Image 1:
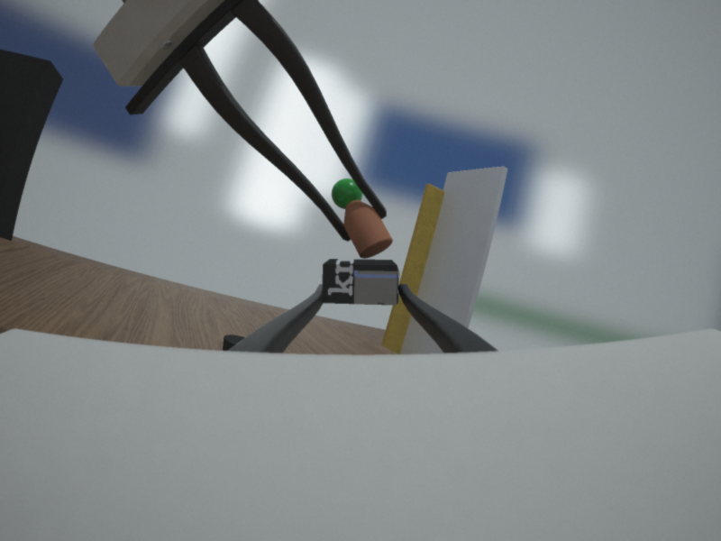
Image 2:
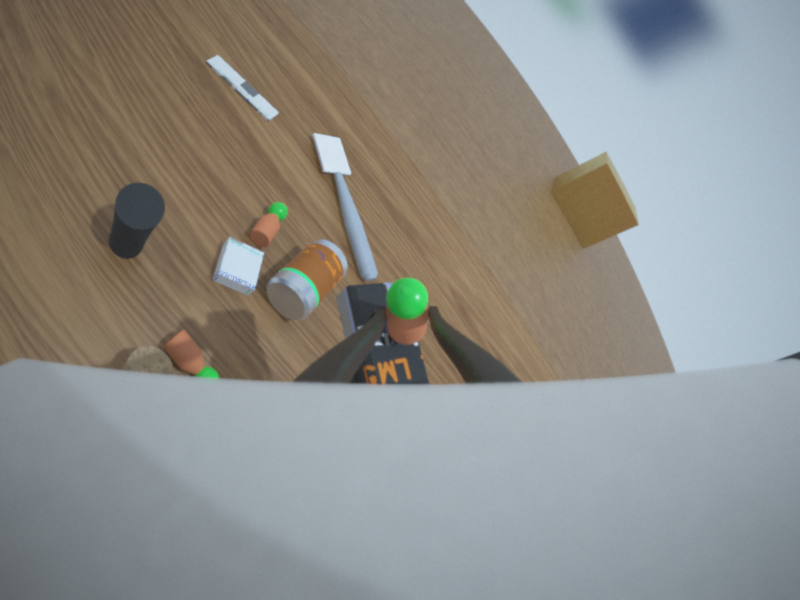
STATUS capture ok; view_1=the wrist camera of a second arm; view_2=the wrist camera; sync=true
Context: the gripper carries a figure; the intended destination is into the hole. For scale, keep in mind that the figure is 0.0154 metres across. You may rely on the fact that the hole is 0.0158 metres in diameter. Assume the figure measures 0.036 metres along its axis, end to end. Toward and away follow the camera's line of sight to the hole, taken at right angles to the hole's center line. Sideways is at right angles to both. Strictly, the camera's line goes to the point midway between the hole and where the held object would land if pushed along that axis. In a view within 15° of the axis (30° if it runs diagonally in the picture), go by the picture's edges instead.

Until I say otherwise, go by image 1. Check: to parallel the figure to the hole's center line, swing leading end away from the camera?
Yes
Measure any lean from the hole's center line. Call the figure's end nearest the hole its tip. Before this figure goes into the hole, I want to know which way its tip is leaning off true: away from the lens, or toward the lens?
Toward the lens
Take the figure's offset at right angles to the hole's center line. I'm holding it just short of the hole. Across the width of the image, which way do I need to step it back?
To the left.
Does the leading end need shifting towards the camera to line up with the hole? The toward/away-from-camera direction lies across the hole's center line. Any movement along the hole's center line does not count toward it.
No
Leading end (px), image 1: [376, 249]
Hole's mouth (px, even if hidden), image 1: [364, 264]
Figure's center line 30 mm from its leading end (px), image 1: [345, 191]
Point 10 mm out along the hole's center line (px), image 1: [364, 240]
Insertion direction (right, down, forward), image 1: [-0.02, 1.00, -0.06]
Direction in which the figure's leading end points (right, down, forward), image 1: [0.44, 0.86, -0.25]
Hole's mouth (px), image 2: [386, 326]
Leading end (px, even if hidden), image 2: [407, 326]
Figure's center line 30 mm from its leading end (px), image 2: [407, 297]
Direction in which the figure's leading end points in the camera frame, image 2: [0.01, 0.38, 0.92]
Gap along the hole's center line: 6.0 mm
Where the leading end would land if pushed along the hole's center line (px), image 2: [399, 330]
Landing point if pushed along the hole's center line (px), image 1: [376, 264]
